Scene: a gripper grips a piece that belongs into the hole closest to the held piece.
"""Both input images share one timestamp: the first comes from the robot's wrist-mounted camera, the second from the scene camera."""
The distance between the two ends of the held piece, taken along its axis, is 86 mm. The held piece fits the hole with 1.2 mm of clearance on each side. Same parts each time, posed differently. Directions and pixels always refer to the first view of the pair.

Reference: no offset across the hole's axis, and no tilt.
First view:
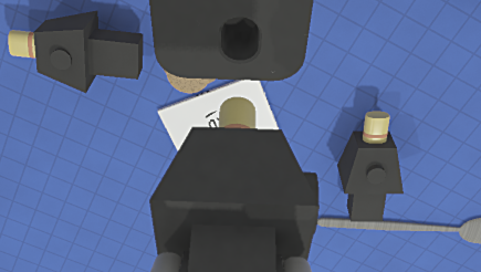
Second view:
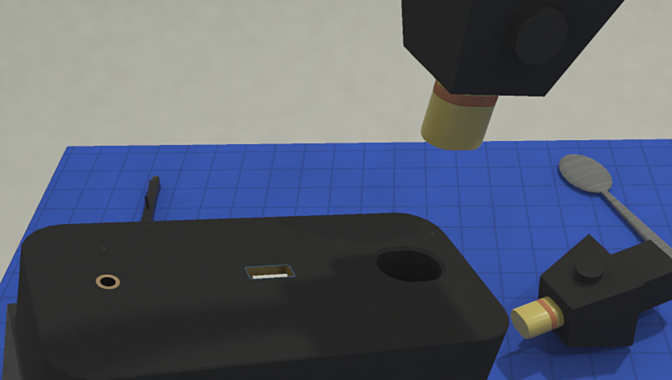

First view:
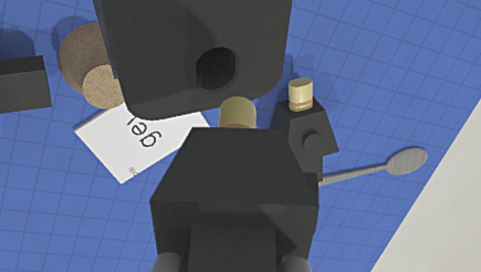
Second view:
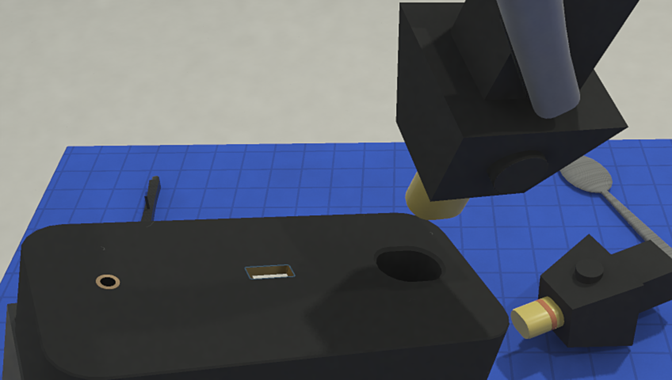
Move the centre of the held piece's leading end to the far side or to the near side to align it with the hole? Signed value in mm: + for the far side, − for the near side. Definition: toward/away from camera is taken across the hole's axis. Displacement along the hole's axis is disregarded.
-2.4

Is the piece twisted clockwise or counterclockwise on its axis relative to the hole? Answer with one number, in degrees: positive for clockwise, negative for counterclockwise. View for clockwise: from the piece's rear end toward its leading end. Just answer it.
0

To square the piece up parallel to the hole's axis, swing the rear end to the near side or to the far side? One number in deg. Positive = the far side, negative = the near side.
10

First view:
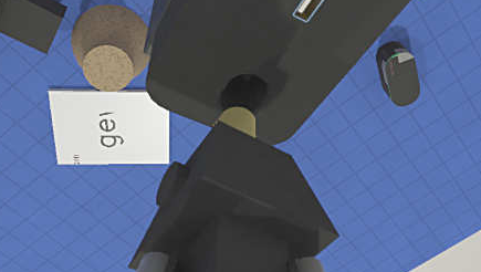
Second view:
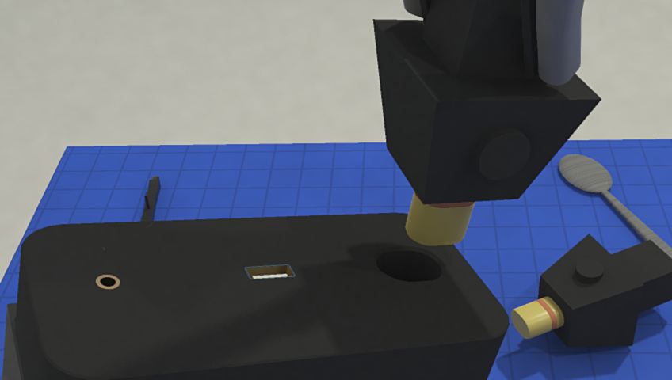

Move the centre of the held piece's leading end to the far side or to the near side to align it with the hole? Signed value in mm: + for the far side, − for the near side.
-2.2

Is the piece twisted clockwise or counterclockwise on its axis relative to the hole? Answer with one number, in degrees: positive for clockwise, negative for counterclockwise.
4

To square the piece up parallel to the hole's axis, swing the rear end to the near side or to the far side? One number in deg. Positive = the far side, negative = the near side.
5

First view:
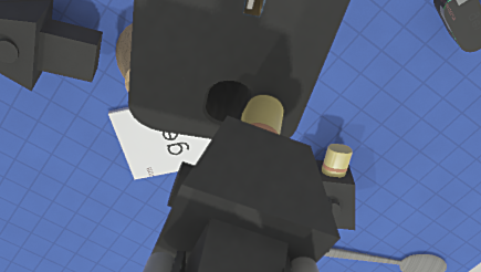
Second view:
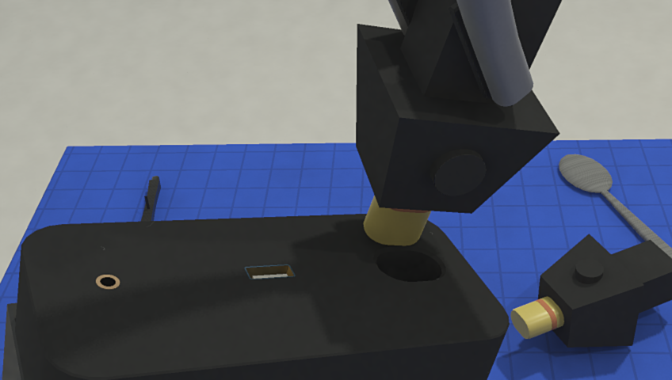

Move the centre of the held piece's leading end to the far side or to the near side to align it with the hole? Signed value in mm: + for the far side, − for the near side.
-0.4

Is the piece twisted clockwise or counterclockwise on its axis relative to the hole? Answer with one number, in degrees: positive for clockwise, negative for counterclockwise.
8

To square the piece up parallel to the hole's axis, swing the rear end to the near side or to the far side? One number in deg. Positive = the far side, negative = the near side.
1

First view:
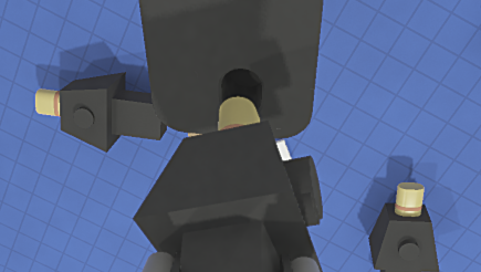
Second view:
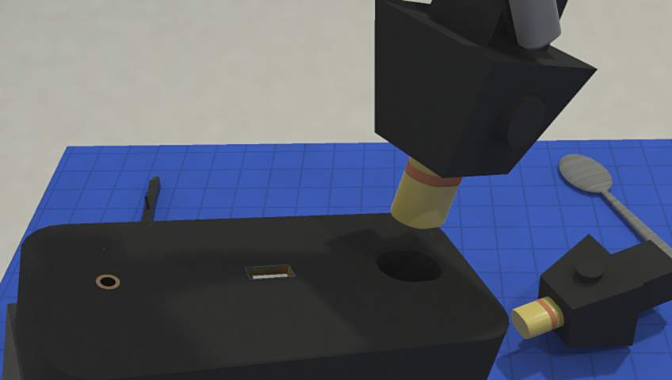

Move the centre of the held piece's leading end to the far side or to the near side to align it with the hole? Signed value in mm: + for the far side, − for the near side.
1.9

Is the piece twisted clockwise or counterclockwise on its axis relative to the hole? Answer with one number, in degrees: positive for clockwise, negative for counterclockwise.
-16

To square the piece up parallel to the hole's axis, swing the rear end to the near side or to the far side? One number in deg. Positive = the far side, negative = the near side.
-6
